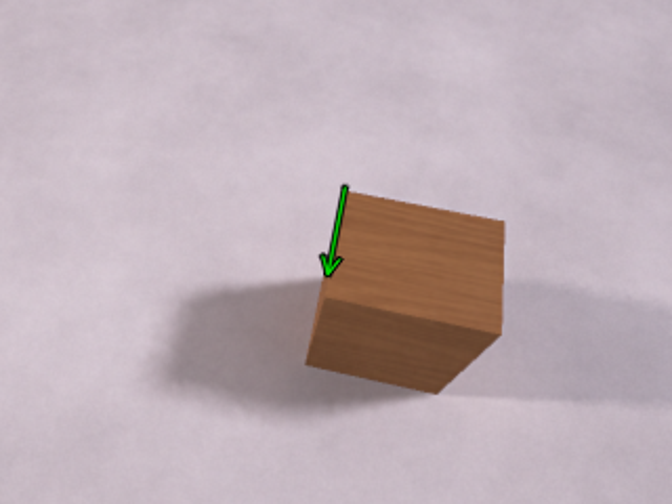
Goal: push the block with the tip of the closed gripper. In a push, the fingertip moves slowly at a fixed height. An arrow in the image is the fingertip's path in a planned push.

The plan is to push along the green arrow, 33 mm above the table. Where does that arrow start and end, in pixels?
From (345, 187) to (328, 274)

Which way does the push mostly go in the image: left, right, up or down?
down

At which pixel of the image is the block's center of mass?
(394, 300)

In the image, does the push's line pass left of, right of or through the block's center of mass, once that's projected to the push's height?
Left of it

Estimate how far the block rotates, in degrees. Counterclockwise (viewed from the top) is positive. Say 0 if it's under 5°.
32
